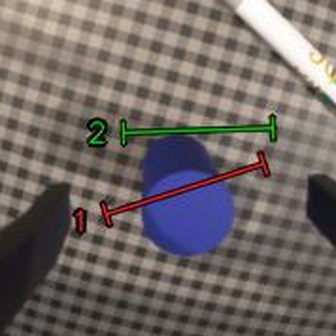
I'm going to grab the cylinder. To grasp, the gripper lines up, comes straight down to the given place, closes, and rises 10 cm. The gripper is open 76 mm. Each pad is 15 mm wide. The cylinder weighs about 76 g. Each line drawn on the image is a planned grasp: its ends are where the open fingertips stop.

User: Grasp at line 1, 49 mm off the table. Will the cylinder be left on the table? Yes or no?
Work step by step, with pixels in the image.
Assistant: Open fingertips: [106, 214] and [263, 163]
Way in: clear.
The fingers overlap it by 26 mm from their tips.
Width at the pads: 37 mm
Once gripped, the pads press on it head-on.
Weight: about 76 g
Center of mass: [181, 187], 2 mm horizontally from the middle of where it's gripped
The pads can hold that.
Answer: No
